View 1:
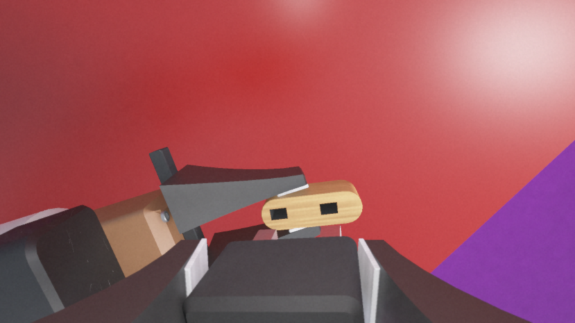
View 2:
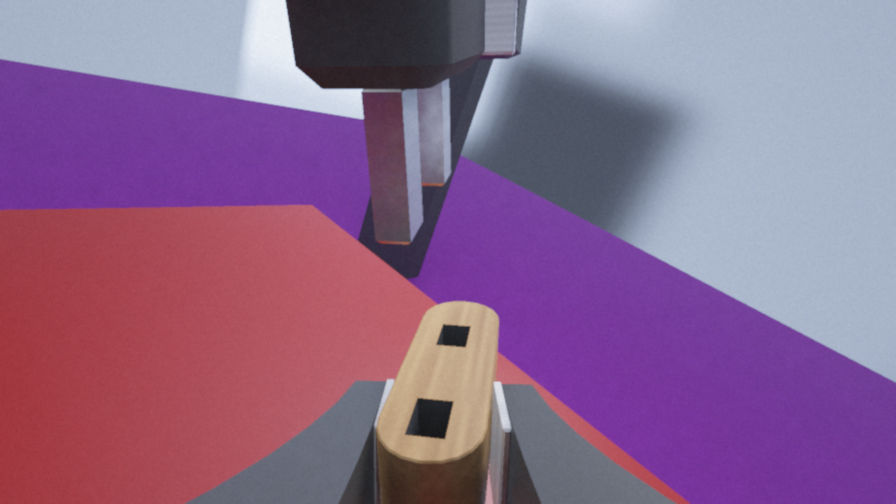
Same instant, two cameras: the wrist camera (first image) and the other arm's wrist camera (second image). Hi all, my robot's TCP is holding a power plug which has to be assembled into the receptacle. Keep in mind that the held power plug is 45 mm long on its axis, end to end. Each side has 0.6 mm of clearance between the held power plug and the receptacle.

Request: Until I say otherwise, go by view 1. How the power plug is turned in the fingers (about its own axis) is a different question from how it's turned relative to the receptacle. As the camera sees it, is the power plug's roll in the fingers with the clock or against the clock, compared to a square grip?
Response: against the clock

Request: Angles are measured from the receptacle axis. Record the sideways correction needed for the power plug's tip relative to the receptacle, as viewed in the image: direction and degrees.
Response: Left, 6°

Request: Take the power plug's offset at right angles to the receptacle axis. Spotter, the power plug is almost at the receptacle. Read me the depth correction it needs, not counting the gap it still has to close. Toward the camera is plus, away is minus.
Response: -3 mm

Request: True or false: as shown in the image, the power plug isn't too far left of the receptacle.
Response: False
